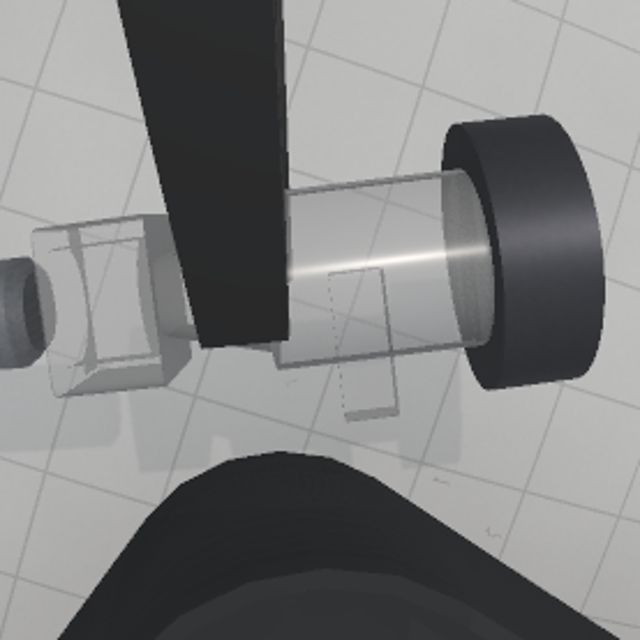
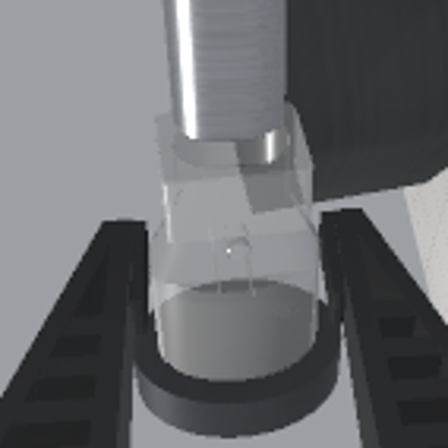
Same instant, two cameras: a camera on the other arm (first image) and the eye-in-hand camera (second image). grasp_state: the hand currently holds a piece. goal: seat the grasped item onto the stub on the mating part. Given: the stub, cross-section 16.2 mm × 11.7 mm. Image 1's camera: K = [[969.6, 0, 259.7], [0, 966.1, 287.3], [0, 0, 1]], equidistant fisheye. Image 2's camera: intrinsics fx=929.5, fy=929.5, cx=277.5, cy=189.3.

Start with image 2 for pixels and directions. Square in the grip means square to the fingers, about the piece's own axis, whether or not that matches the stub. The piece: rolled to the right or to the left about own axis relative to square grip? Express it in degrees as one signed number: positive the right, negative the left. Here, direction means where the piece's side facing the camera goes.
+5

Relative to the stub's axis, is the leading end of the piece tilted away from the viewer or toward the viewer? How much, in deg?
away, 1°

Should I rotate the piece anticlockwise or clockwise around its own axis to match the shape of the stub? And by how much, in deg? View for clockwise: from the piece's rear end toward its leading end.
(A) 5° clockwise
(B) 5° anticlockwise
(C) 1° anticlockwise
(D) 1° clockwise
B

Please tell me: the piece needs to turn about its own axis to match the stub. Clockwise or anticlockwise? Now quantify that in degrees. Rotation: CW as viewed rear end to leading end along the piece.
anticlockwise, 5°
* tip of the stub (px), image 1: (40, 309)
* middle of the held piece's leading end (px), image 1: (67, 306)
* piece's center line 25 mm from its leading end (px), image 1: (292, 278)
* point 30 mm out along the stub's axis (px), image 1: (310, 279)
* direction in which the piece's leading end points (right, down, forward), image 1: [-0.99, 0.12, 0.06]
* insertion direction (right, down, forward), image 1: [-0.99, 0.11, 0.06]
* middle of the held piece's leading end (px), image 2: (231, 140)
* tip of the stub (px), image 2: (229, 123)
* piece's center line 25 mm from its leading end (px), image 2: (235, 260)
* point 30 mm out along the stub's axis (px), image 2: (234, 267)
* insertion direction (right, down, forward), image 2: [0.00, -0.76, -0.66]
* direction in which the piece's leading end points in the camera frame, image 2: [0.01, -0.76, -0.65]
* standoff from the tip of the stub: 3.0 mm
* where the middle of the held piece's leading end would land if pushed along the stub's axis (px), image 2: (230, 123)
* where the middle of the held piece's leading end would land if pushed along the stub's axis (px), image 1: (41, 308)

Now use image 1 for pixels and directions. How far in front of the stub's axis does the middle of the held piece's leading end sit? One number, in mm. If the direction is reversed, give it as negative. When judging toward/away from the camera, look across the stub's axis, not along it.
-0.2

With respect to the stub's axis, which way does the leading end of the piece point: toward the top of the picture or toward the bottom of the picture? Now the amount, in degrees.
down, 1°
